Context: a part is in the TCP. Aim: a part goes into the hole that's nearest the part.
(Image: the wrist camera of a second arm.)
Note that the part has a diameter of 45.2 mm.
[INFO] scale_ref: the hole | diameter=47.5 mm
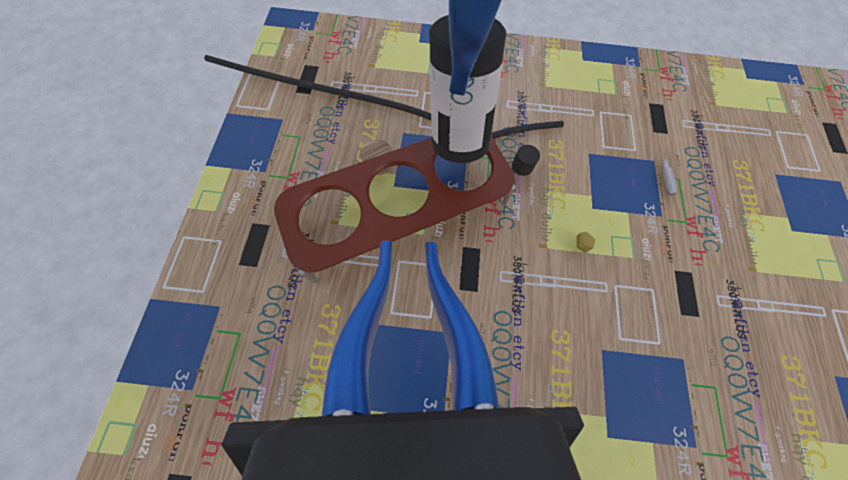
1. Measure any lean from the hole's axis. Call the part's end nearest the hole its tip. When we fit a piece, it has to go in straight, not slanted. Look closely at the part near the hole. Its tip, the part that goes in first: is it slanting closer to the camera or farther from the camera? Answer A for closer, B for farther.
A
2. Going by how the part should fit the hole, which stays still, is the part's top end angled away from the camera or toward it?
The top end is angled 13 degrees away from the camera.
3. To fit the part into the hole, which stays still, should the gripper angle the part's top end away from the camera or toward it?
Angle the top end 13 degrees toward the camera.
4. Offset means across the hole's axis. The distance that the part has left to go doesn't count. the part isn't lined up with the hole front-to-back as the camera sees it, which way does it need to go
forward, toward the camera
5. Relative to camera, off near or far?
Far
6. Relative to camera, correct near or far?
Near
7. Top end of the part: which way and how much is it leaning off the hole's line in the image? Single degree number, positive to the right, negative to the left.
-5°
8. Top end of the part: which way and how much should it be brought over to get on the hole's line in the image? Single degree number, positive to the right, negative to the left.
5°
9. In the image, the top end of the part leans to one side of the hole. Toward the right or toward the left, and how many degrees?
Toward the left, 5°
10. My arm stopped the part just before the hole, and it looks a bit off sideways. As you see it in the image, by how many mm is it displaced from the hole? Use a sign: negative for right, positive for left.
+4.7 mm
